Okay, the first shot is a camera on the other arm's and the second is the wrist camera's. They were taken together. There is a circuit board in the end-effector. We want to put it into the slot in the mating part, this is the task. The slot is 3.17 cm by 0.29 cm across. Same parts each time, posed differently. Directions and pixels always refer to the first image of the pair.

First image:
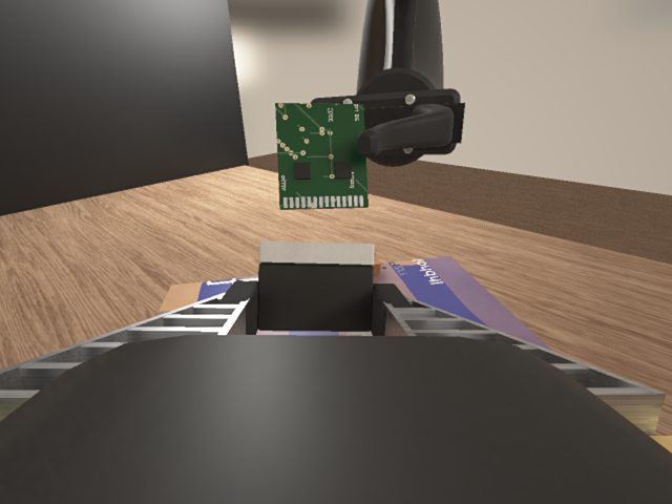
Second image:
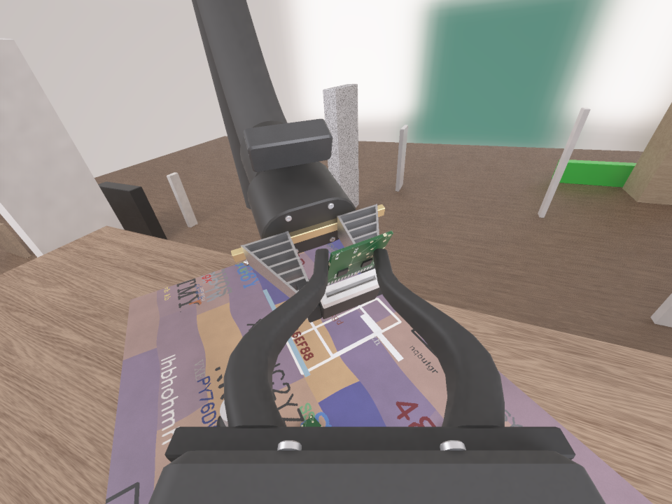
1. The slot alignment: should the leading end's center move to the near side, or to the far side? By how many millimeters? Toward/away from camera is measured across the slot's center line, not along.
1.9 mm to the far side

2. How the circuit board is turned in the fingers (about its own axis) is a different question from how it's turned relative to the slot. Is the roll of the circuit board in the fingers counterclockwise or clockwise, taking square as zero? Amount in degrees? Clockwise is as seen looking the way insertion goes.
26° counterclockwise

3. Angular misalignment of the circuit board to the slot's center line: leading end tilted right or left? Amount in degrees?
4° right

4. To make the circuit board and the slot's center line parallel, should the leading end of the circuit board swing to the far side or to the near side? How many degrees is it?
3° to the far side

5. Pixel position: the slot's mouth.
(317, 242)

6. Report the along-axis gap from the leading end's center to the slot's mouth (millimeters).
11.6

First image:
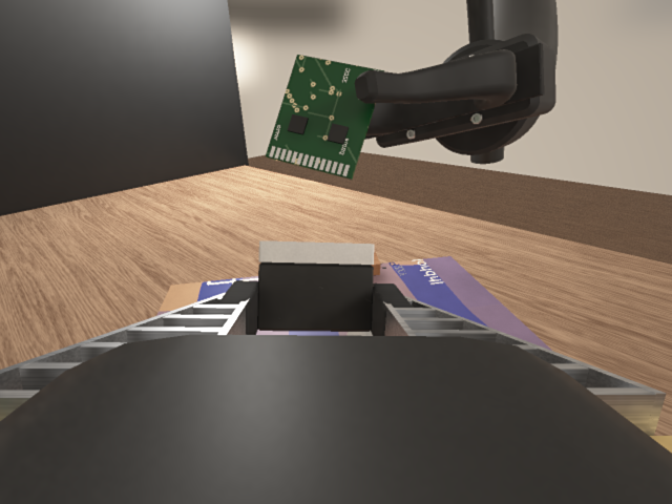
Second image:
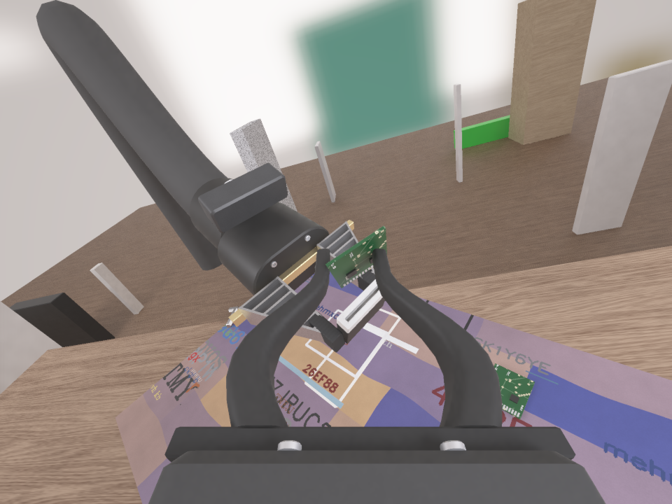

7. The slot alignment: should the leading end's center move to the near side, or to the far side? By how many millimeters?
5.9 mm to the far side

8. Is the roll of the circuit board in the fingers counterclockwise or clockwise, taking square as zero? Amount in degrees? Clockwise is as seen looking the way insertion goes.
32° counterclockwise

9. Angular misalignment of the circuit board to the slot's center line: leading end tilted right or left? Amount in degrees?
16° left

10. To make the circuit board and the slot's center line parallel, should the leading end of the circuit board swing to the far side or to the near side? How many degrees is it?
1° to the far side

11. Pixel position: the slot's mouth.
(317, 242)

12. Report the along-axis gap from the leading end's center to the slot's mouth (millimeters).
24.2

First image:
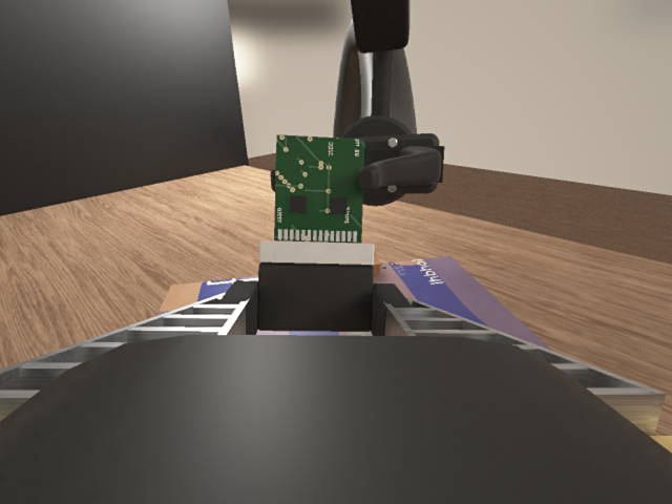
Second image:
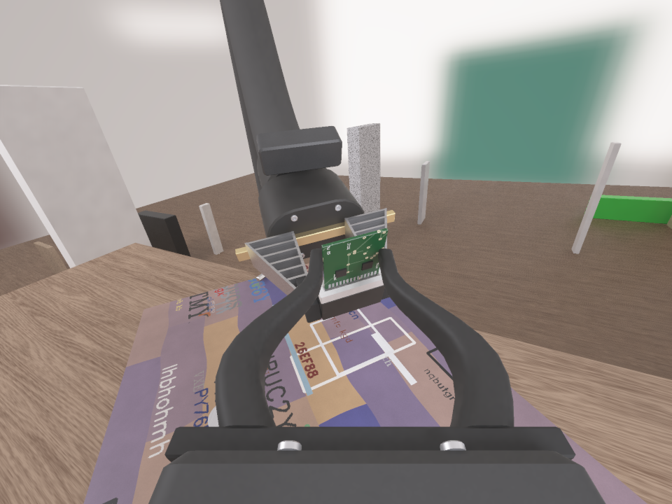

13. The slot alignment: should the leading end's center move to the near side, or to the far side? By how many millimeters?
0.2 mm to the near side

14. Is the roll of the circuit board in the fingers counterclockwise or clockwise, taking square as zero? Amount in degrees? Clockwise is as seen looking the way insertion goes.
19° counterclockwise

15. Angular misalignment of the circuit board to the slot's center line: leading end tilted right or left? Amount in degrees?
0°

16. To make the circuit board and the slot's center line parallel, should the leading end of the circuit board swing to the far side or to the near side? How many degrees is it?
0°

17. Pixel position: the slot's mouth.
(317, 242)

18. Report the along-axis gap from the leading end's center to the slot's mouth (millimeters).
0.2

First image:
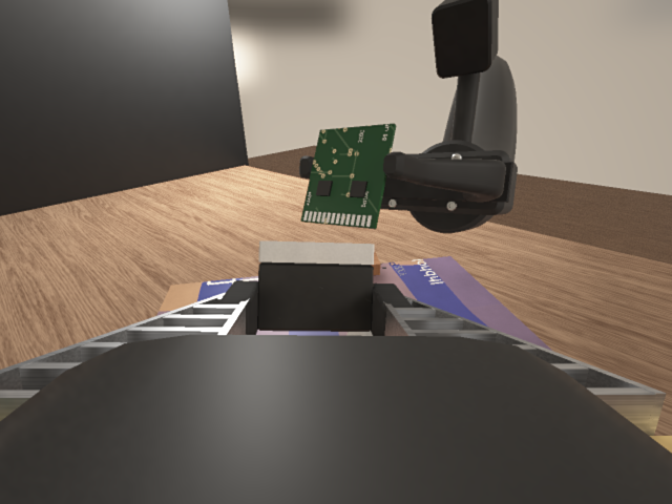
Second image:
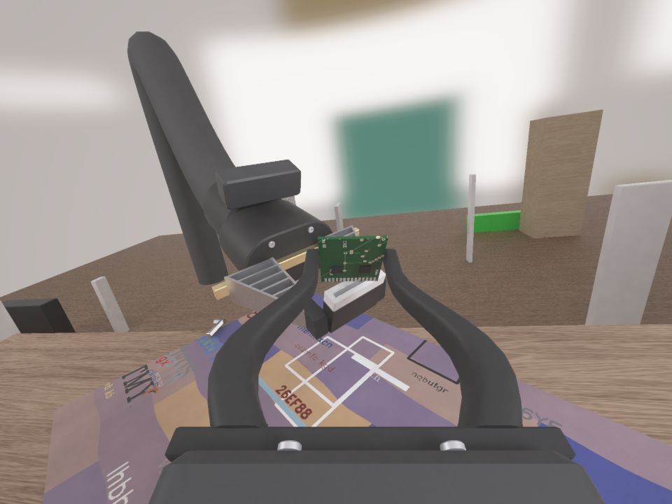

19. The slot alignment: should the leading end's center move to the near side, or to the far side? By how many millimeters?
0.6 mm to the near side

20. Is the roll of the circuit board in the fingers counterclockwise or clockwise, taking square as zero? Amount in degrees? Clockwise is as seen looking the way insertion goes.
1° counterclockwise

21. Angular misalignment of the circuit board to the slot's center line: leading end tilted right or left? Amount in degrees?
10° left

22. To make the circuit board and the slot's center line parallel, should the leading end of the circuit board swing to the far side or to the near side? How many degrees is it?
6° to the far side

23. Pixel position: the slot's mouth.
(317, 242)

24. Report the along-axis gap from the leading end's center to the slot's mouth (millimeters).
6.3

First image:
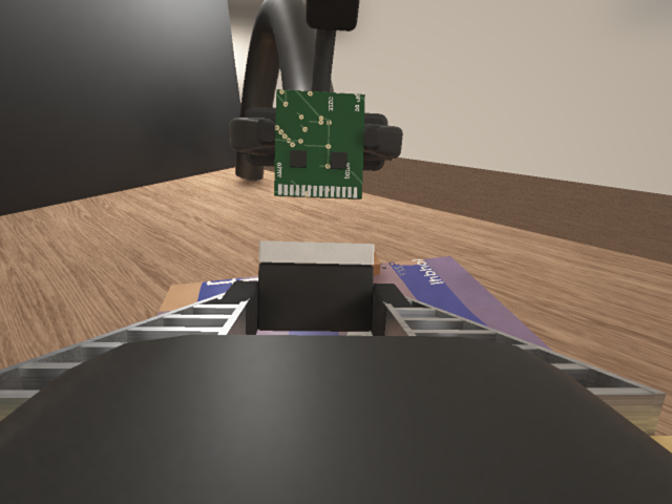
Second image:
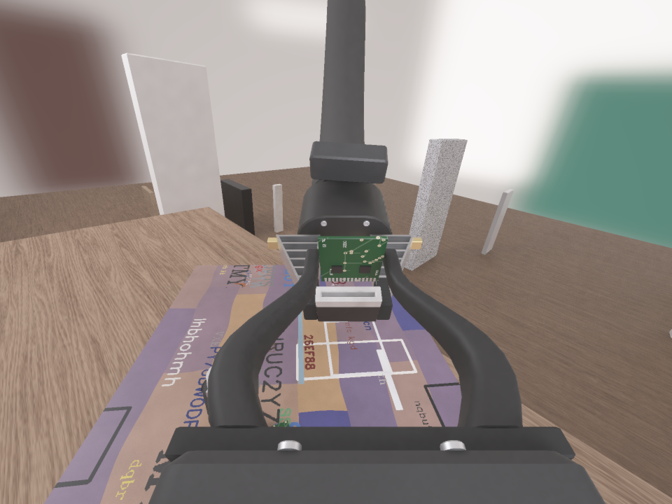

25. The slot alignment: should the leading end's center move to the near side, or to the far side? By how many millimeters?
0.0 mm

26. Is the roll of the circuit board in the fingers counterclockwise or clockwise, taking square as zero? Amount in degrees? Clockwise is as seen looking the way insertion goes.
0°

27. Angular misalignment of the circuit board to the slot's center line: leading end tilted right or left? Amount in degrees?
0°

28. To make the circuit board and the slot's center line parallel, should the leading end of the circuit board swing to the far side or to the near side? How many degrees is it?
0°

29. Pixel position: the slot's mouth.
(317, 242)

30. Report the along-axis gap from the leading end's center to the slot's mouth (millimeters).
15.5

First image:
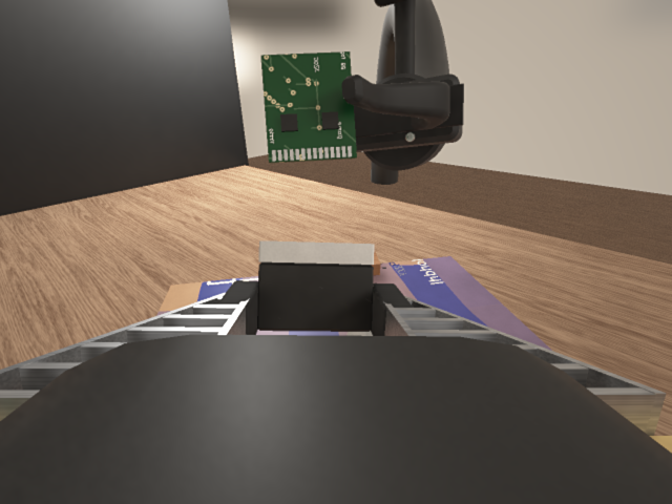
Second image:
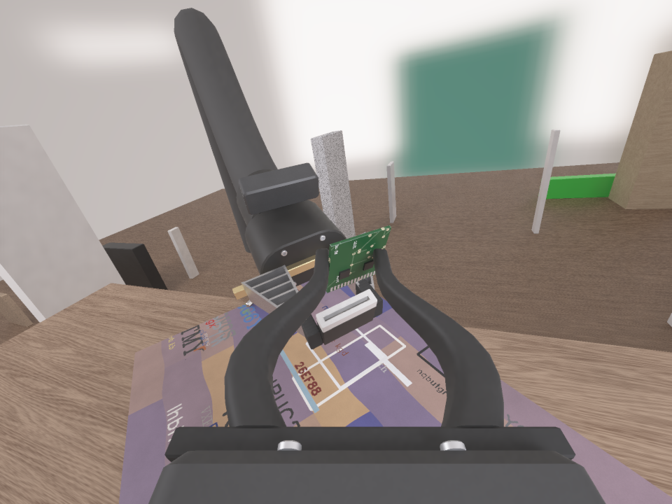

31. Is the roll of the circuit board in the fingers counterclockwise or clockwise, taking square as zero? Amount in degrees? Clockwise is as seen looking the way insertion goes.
27° counterclockwise

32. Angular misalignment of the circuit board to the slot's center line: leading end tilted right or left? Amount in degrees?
6° right

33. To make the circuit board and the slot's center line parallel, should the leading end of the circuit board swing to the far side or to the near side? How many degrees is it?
0°

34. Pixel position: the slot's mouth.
(317, 242)

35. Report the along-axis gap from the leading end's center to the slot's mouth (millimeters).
28.3
